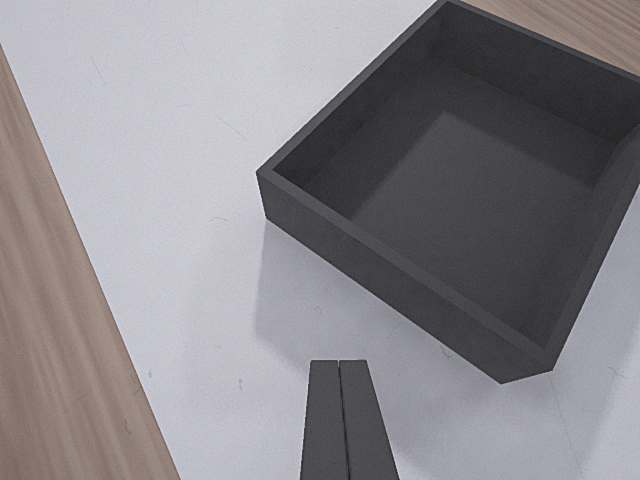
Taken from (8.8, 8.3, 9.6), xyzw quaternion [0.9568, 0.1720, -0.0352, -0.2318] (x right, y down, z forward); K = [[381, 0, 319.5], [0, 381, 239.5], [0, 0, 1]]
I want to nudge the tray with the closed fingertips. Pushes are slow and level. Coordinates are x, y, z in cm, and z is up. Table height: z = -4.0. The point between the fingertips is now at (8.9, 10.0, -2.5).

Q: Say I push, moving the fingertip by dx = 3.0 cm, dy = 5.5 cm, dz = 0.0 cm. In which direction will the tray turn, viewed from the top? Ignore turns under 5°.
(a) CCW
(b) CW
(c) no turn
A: a
